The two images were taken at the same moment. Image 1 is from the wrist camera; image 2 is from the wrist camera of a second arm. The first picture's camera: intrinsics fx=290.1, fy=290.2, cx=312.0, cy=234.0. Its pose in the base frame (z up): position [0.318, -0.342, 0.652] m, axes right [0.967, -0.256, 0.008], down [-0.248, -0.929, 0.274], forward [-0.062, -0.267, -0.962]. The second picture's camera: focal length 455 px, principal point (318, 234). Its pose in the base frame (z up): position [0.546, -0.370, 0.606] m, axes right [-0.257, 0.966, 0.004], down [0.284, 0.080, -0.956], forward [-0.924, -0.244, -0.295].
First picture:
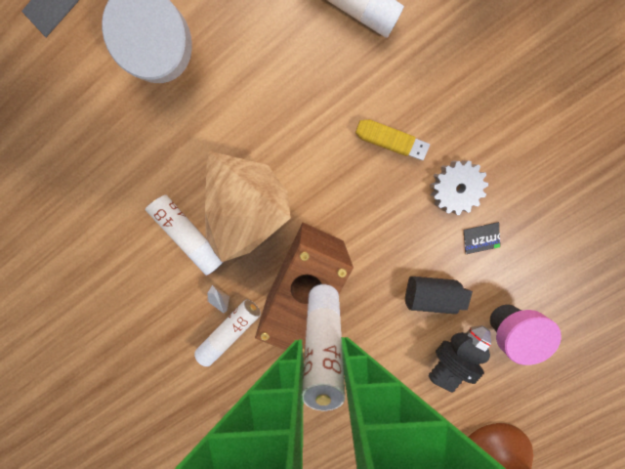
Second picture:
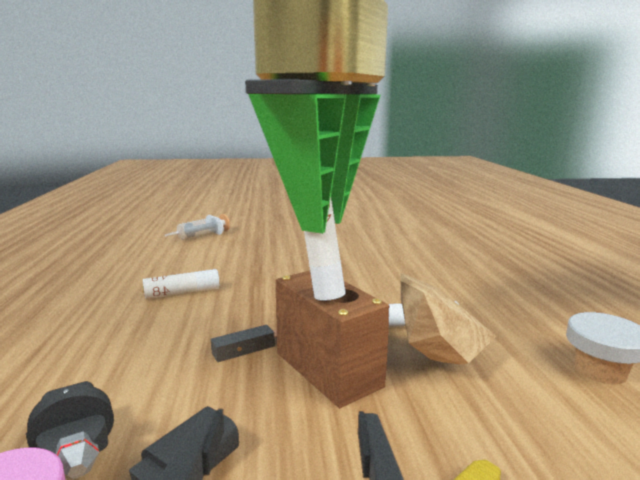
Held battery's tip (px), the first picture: (323, 296)
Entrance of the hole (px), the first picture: (306, 289)
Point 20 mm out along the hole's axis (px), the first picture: (306, 305)
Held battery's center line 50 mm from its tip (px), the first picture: (323, 367)
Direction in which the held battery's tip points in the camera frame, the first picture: [0.04, -0.47, 0.88]
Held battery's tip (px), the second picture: (330, 295)
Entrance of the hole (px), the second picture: (342, 295)
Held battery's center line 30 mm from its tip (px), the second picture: (322, 246)
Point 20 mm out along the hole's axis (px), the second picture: (343, 265)
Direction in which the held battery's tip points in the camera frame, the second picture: [0.15, 0.98, 0.15]
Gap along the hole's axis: 3.5 mm
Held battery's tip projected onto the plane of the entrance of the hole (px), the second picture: (329, 300)
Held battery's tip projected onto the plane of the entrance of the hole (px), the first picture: (323, 293)
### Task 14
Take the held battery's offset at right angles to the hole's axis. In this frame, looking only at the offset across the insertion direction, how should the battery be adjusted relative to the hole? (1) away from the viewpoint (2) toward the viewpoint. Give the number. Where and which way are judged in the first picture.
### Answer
2
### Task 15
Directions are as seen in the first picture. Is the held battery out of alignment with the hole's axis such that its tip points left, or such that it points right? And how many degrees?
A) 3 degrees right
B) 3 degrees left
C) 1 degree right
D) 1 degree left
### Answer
A
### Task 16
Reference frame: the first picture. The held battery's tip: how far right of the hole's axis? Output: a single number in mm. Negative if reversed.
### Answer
10.4
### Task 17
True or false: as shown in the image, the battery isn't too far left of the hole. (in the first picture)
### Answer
True
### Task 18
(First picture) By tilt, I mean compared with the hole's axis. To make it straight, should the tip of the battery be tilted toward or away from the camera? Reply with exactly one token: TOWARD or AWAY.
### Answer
AWAY
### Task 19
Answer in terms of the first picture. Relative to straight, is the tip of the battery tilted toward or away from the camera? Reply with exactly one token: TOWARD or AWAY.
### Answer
TOWARD
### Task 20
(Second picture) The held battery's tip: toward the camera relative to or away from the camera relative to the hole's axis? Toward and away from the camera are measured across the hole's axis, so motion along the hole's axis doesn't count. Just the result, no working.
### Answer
Toward
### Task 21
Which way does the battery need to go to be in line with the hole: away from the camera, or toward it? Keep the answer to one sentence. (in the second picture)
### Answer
It needs to go away from the camera.
